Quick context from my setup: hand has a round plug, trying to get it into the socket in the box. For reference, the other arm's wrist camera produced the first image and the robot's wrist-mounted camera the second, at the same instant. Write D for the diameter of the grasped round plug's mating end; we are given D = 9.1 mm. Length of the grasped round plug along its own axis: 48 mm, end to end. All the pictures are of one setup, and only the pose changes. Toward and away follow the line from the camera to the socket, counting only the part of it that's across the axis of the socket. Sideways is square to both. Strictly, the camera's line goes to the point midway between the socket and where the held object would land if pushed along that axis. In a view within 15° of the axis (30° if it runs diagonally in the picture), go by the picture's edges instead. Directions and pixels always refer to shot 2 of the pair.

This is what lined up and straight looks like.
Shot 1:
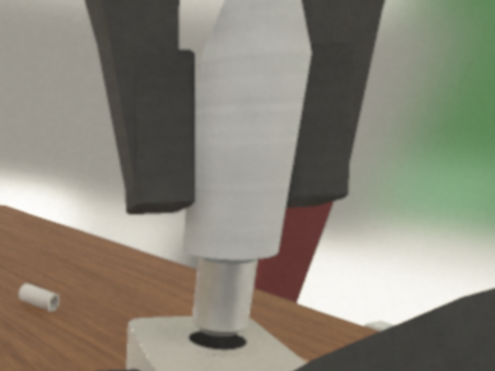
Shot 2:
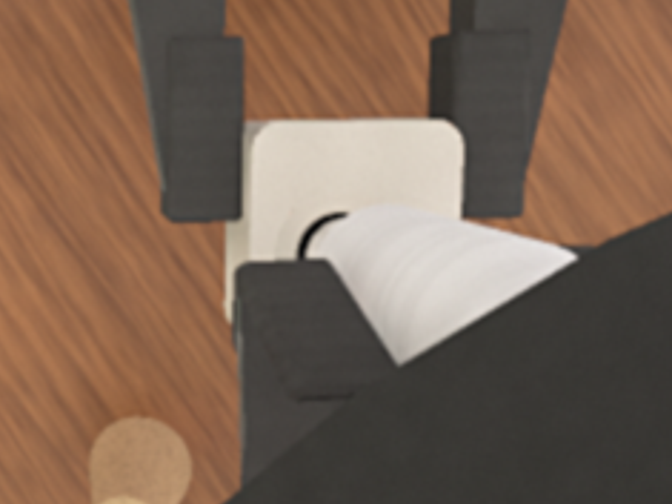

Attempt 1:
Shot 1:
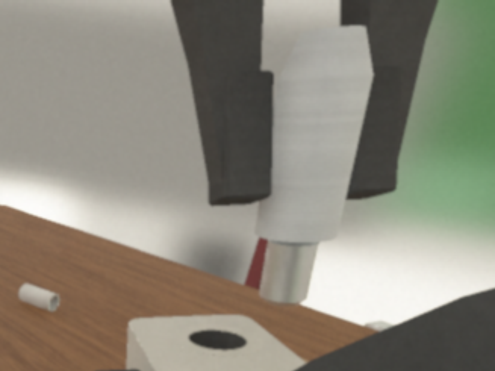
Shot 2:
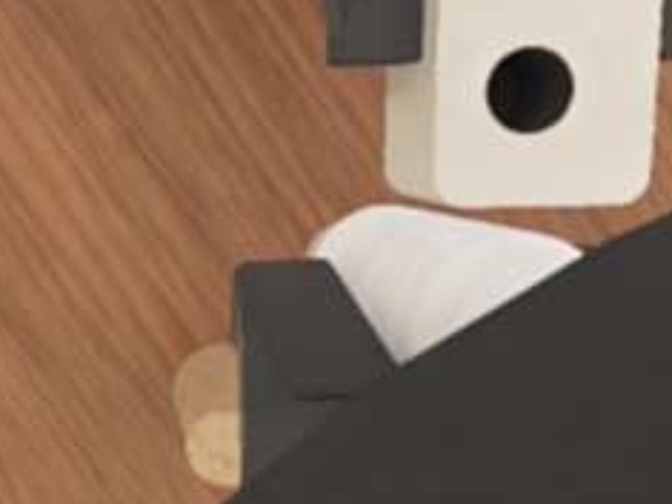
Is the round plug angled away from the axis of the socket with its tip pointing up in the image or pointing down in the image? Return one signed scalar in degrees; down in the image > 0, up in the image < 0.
1
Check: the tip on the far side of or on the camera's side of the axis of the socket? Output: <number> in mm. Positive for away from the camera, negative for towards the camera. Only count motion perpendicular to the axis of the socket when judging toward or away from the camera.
-16.3
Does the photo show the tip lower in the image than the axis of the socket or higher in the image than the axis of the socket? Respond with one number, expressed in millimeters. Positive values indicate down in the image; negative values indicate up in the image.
22.1
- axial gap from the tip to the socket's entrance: 0.2 mm

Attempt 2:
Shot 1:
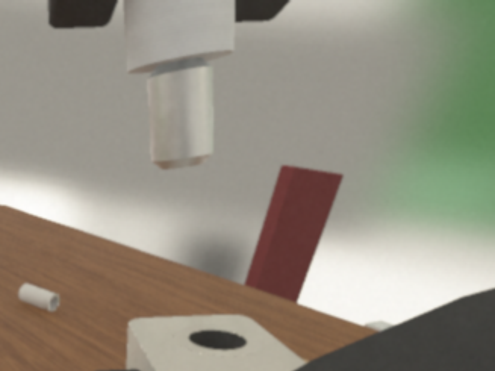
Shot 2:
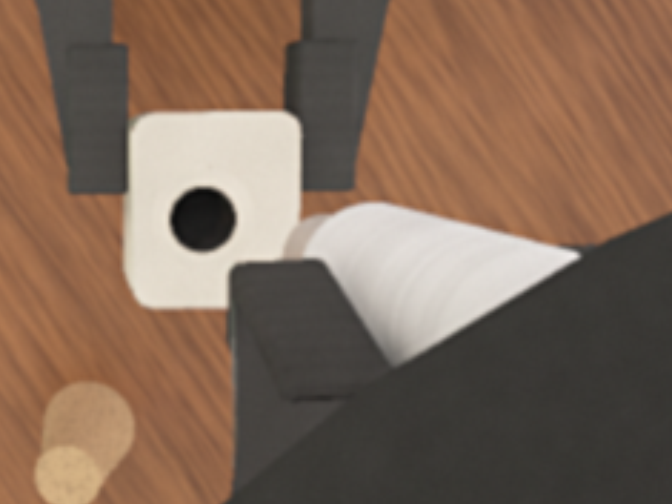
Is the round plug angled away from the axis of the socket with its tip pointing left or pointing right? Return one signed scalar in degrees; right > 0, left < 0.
-6
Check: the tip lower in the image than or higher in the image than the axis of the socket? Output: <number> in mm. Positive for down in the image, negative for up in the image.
0.6
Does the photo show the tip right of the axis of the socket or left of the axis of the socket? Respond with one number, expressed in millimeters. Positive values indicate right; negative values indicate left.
8.6
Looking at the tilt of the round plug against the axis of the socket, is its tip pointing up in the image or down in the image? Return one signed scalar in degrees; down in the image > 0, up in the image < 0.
-1
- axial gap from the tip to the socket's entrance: 28.8 mm
